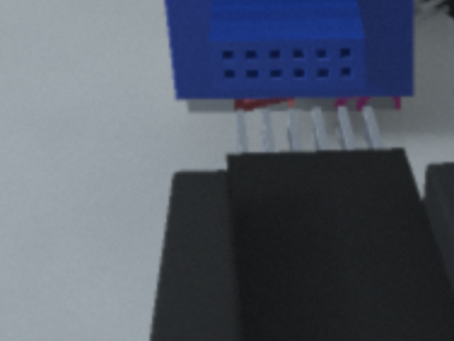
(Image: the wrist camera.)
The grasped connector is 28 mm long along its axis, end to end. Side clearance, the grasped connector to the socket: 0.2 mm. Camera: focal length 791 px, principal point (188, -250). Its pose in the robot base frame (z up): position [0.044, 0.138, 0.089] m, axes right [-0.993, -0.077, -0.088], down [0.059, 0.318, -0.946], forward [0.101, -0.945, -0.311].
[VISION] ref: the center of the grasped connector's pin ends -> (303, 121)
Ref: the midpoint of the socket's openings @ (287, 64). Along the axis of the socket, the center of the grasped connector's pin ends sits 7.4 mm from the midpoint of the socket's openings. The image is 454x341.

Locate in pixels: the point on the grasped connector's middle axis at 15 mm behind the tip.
(331, 261)
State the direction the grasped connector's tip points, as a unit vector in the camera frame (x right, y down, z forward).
[-0.02, -0.32, 0.95]
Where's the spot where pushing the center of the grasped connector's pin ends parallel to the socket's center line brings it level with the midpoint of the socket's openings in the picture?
(299, 69)
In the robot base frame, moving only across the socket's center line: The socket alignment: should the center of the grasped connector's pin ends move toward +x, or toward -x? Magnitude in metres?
+x, 0.0013 m
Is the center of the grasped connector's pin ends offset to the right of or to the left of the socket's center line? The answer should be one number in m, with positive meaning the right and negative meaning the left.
+0.0013
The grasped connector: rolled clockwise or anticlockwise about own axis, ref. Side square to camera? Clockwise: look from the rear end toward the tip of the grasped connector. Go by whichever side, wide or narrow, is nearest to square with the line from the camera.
clockwise
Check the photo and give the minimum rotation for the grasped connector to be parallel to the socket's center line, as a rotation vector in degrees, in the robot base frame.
[1, 0, -5]
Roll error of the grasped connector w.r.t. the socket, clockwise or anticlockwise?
clockwise
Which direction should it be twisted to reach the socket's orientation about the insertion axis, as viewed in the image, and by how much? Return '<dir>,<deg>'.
counterclockwise,3.7
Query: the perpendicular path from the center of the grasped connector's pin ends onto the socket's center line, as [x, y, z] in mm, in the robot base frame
[1.3, 0.0, 0.7]
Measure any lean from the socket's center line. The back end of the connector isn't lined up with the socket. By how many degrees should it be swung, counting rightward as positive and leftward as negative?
-5.3°
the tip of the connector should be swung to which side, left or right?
right
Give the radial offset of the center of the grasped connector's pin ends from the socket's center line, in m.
0.0014 m
